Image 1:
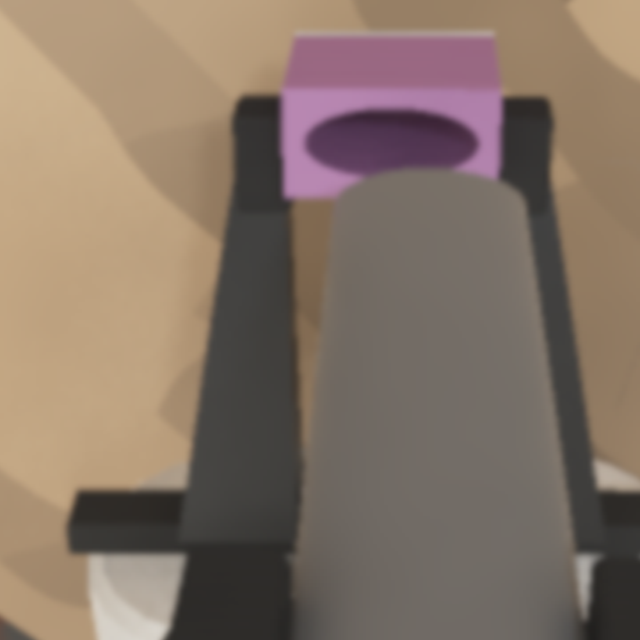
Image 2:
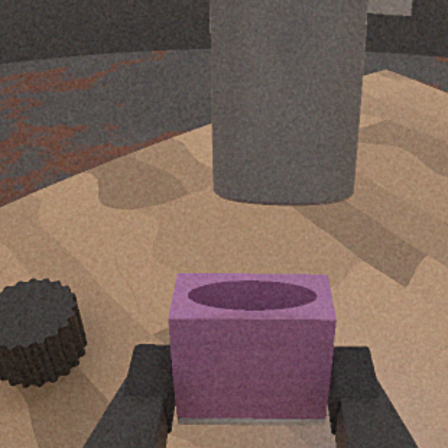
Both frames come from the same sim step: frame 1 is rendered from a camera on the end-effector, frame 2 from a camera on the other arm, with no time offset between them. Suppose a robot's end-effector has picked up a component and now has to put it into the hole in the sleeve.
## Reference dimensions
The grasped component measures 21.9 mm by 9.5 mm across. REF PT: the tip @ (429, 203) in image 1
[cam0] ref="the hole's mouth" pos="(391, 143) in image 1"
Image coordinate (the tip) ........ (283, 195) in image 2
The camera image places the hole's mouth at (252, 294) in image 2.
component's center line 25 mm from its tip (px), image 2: (288, 36)
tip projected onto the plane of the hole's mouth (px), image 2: (280, 295)
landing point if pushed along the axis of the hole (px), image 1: (428, 143)
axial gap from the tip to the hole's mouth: 18.2 mm
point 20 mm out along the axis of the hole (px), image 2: (253, 185)
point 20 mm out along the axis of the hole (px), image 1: (388, 209)
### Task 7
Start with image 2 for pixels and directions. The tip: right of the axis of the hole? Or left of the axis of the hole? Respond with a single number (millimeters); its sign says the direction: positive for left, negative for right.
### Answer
-4.7
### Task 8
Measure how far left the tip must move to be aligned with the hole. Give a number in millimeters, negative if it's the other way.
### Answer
+4.7
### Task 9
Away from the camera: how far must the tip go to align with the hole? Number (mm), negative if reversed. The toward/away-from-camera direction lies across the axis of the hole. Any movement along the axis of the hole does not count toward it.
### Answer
-0.1
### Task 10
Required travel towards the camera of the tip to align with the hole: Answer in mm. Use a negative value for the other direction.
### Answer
+0.1
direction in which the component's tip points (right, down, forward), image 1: [-0.04, -0.61, 0.79]
